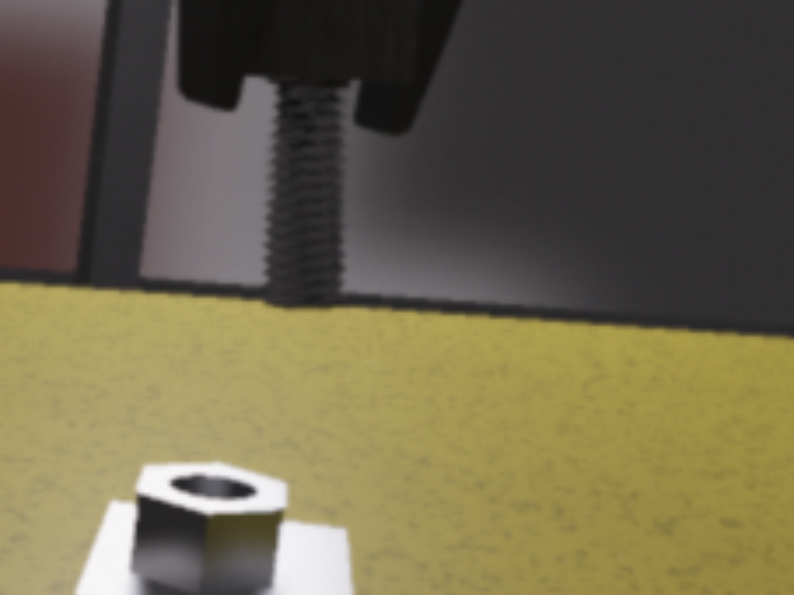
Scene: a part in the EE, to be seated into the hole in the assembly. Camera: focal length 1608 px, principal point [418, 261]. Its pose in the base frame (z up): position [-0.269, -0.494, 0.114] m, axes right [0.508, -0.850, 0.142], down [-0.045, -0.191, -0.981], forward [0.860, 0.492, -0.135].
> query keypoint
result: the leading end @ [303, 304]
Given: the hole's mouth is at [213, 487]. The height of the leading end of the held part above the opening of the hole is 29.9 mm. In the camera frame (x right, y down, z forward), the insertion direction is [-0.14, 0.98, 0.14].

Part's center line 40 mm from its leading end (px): [311, 14]
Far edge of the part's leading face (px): [303, 298]
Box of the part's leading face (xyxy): [262, 298, 344, 310]
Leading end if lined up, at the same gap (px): [239, 287]
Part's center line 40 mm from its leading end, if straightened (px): [342, 17]
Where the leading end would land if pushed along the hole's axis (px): [275, 509]
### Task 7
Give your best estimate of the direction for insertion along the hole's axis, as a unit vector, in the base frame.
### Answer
[0.00, 0.00, -1.00]
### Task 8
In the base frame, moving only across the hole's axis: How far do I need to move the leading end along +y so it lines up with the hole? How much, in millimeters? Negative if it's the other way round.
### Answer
11.8
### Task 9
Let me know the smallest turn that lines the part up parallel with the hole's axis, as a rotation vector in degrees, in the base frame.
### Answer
[6, 2, 0]
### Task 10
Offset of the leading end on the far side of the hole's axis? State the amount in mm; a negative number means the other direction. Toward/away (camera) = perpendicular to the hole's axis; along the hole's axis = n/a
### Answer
-7.4
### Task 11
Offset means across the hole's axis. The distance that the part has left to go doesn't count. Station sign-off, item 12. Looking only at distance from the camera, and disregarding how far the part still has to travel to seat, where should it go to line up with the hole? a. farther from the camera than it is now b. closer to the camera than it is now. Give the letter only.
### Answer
a
